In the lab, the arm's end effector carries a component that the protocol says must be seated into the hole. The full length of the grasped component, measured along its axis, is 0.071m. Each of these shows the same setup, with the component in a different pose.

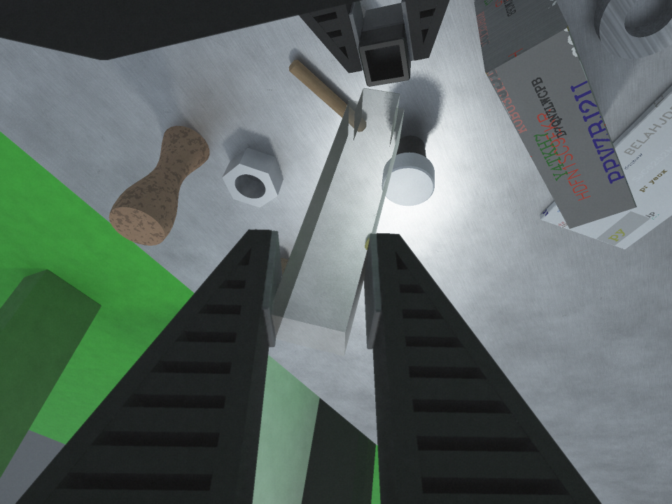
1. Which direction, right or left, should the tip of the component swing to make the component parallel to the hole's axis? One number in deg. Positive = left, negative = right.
7

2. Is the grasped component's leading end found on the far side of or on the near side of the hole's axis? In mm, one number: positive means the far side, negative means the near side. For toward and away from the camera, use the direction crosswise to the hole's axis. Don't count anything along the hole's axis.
-0.1

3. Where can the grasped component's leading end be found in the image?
(380, 105)

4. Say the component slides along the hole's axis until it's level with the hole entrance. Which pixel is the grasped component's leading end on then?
(385, 63)

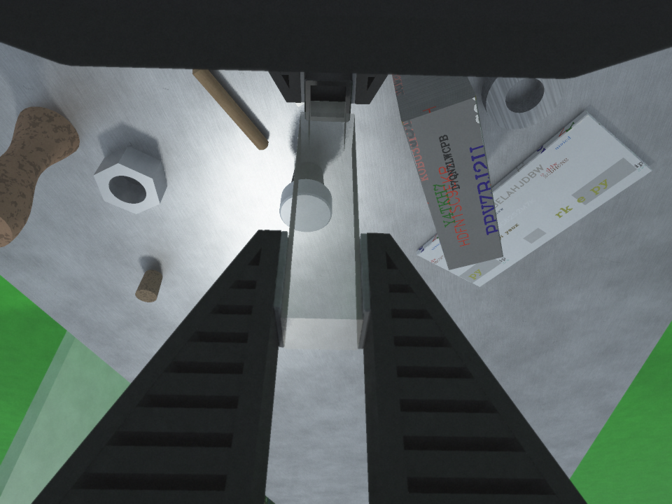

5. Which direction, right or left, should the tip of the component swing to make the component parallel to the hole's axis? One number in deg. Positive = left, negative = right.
0

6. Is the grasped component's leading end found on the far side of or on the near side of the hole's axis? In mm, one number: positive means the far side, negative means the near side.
0.0

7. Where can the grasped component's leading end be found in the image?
(327, 116)

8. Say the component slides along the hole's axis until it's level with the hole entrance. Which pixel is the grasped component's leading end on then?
(327, 102)

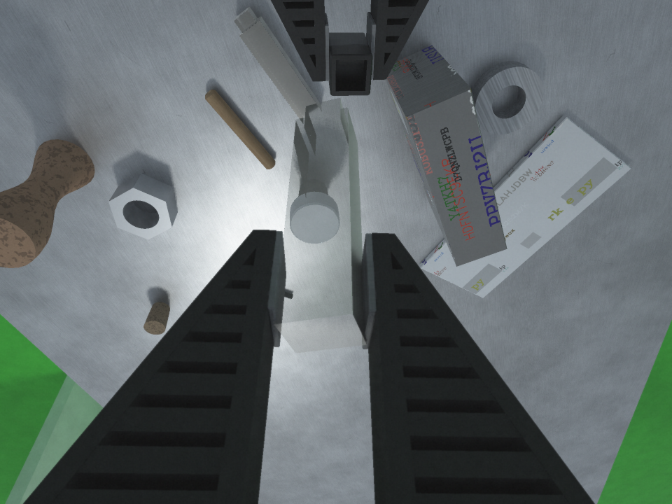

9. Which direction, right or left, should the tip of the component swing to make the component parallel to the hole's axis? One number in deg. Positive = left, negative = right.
5

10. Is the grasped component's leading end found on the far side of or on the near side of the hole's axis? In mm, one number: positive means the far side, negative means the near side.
-1.7

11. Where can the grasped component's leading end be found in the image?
(327, 116)

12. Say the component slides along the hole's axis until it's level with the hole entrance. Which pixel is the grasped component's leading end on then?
(323, 76)

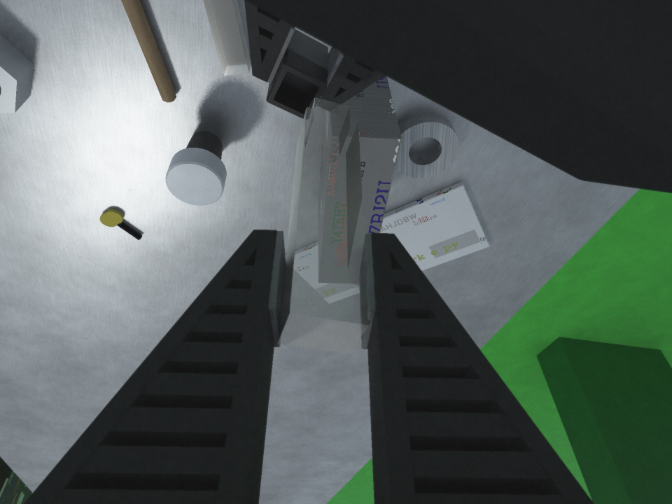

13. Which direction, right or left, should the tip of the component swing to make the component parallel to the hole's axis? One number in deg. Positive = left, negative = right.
0

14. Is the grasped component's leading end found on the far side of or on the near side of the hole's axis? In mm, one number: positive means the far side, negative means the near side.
1.4

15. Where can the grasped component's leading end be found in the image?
(327, 116)

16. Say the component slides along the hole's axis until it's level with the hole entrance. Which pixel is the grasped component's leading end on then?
(328, 101)

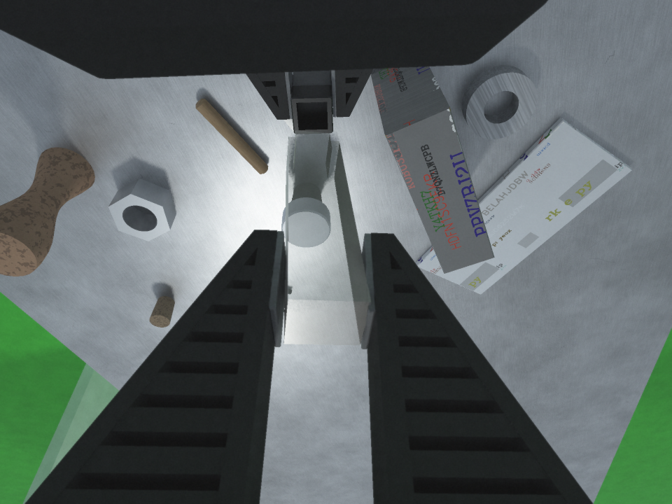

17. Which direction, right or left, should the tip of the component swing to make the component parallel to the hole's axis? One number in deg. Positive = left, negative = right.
-3

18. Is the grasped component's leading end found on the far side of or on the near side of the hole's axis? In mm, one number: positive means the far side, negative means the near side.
-2.8

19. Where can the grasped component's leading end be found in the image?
(311, 146)

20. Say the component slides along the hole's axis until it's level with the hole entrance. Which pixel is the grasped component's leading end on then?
(311, 108)

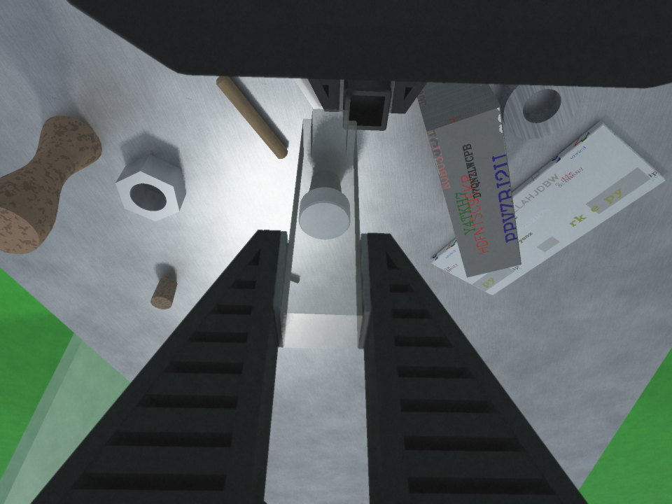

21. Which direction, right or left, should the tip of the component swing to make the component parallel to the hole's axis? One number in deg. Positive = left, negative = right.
0

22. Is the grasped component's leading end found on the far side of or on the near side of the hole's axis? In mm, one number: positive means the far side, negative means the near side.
-1.6

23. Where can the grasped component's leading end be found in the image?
(329, 124)

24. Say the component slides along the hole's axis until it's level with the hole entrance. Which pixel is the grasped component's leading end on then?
(330, 107)

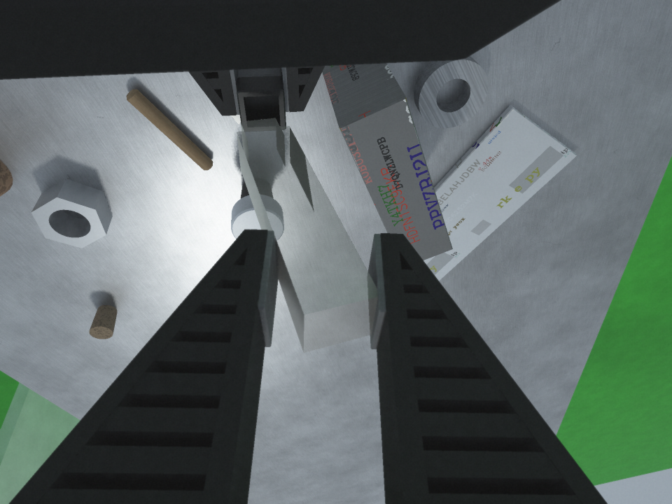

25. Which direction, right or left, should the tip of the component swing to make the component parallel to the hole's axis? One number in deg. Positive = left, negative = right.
-11

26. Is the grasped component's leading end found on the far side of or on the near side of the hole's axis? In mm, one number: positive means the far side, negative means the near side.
0.7

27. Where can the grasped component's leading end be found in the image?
(258, 134)

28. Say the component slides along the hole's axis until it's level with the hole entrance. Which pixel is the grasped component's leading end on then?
(257, 113)

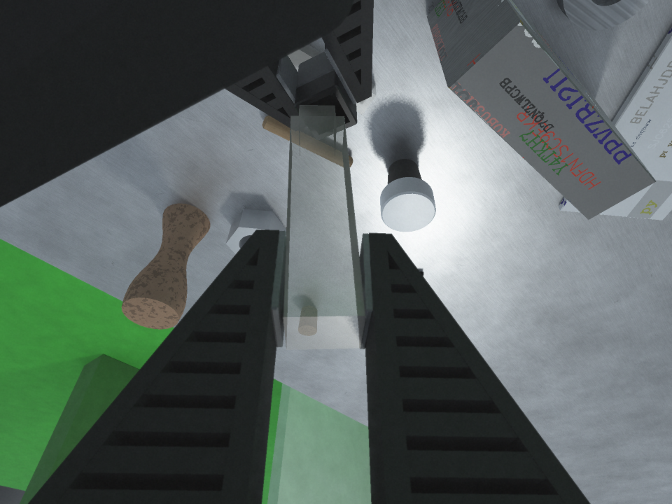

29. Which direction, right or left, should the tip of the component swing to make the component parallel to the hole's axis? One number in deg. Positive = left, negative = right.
-3

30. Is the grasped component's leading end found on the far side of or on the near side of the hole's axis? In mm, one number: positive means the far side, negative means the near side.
1.5

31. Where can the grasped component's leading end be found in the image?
(316, 120)

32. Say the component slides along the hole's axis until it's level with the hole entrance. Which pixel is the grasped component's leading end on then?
(316, 118)
